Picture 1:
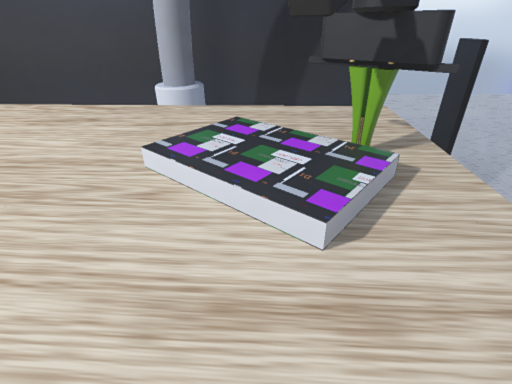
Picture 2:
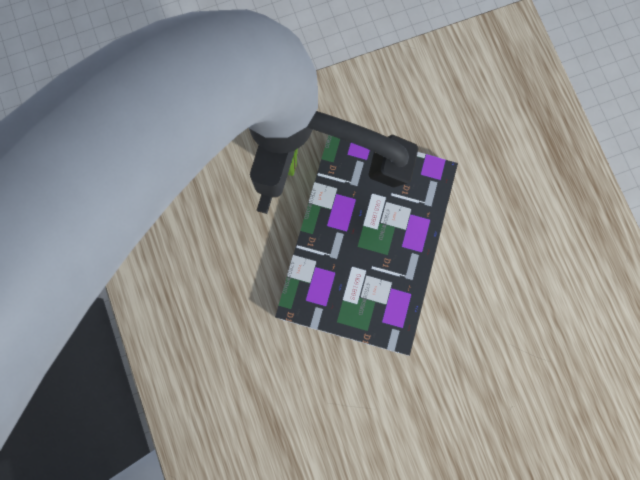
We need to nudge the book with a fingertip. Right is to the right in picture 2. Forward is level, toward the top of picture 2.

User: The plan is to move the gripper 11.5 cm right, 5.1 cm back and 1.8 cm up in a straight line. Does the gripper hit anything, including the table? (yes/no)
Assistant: yes
